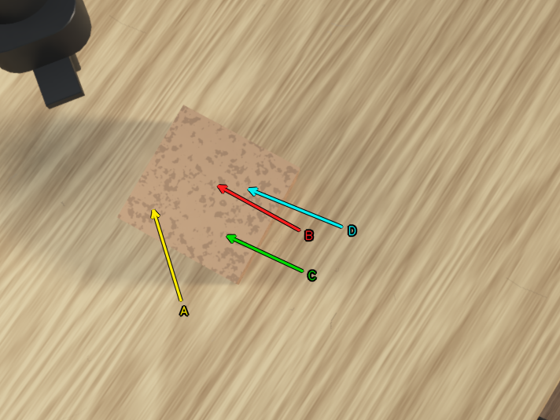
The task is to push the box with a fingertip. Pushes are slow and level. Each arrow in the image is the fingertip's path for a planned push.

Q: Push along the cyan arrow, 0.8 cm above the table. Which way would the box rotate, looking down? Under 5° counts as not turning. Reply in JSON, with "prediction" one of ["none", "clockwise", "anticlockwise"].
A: {"prediction": "anticlockwise"}
